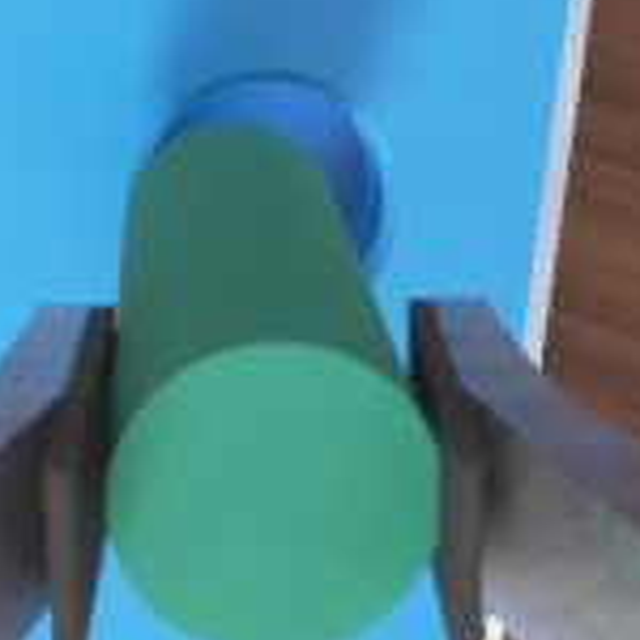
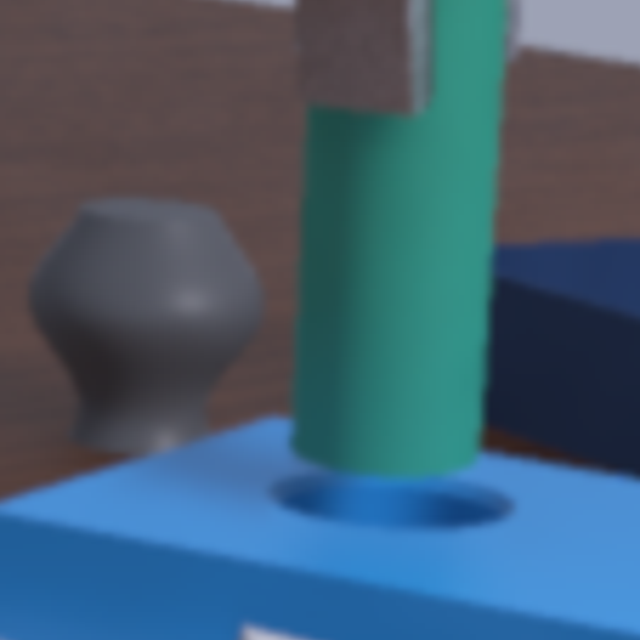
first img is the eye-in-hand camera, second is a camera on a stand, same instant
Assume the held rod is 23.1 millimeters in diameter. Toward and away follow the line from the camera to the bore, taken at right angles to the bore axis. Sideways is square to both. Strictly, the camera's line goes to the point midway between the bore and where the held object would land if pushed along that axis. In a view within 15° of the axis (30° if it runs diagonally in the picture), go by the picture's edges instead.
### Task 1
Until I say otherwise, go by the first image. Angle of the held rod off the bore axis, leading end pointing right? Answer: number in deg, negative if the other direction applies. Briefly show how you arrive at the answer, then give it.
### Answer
Leading end at (230, 227)
50 mm back along its center line: (258, 395)
If it were straight, that would be at (291, 385)
The difference has a component of 34.7 px left
At about 12.59 px/mm, that's 34.7 / 12.59 = 2.8 mm
Its rear end leans asin(2.8 / 50) = 3° that way, so its leading end points right
Answer: 3
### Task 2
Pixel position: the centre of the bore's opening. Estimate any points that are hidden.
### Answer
(264, 206)
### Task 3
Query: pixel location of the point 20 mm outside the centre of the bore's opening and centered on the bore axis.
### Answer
(288, 254)
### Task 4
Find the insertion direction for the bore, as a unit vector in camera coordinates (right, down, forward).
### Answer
[-0.11, -0.22, 0.97]
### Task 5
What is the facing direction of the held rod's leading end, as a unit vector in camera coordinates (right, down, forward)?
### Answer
[-0.06, -0.24, 0.97]
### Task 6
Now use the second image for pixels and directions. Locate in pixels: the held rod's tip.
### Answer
(384, 451)
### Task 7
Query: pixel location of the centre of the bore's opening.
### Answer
(391, 499)
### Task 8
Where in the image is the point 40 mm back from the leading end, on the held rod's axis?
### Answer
(402, 128)
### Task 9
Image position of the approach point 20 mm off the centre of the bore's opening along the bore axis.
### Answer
(401, 341)
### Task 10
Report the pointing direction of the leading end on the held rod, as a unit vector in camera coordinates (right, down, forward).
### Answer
[-0.08, 0.95, 0.31]
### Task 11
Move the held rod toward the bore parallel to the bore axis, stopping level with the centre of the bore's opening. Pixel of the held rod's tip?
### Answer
(381, 506)
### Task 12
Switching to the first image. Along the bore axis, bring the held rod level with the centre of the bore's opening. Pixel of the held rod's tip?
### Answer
(224, 211)
